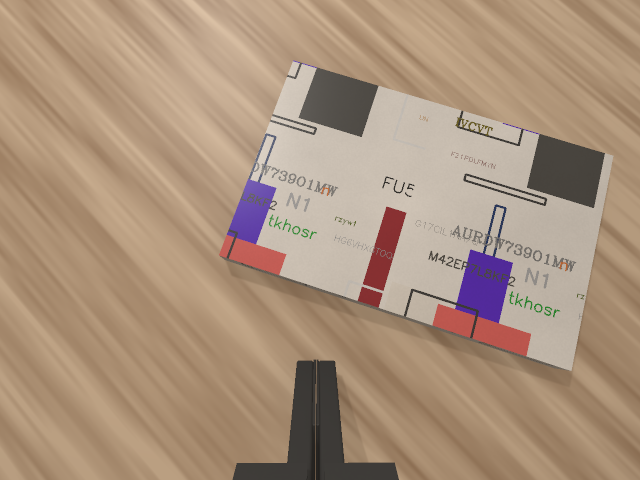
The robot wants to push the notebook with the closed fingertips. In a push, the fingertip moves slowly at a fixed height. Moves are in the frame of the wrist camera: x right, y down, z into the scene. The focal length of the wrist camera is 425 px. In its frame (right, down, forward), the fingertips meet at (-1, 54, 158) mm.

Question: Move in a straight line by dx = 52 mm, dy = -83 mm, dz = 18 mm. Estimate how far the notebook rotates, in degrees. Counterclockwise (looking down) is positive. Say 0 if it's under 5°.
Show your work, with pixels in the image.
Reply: The push goes from (316, 386) to (443, 170).
In the image, it goes mostly up.
The center of mass is at (418, 208).
The push's line passes through the center of mass.
Pushing up, through the center of mass, slides it with almost no turn.
Answer: 0

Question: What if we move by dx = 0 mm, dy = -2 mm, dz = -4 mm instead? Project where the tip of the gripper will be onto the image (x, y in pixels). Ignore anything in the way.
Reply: (315, 384)

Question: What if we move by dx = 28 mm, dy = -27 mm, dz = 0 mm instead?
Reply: (390, 314)
